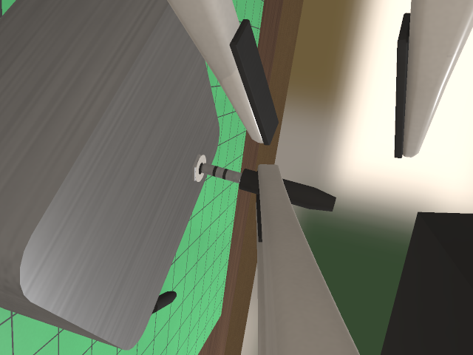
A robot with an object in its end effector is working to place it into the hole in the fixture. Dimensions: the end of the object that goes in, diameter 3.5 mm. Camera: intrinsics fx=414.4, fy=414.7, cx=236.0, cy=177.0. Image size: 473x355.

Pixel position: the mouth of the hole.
(200, 168)

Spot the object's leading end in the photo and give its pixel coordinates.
(202, 167)

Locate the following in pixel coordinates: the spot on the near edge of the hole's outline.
(198, 168)

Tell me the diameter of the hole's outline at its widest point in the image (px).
12 px

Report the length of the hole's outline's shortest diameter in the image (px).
4 px

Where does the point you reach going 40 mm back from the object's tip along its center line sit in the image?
(321, 201)

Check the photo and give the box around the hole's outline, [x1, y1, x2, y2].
[198, 162, 203, 174]

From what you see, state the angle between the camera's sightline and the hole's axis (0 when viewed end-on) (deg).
71 degrees

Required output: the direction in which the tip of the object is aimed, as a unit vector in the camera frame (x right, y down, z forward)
[-0.94, -0.26, 0.21]

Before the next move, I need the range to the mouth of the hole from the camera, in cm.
13.7 cm

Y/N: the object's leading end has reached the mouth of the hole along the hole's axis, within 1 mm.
yes

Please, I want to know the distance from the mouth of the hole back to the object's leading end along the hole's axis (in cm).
0.02 cm

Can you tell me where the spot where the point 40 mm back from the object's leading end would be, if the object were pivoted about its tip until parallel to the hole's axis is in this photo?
(323, 193)

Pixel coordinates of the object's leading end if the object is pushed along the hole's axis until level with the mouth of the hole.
(201, 167)

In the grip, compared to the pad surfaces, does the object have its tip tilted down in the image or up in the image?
up

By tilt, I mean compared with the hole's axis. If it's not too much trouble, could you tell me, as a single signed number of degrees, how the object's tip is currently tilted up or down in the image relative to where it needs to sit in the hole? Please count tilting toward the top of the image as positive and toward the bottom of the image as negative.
+4°

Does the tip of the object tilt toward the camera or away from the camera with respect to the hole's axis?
toward

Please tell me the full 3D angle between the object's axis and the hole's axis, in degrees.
4 degrees
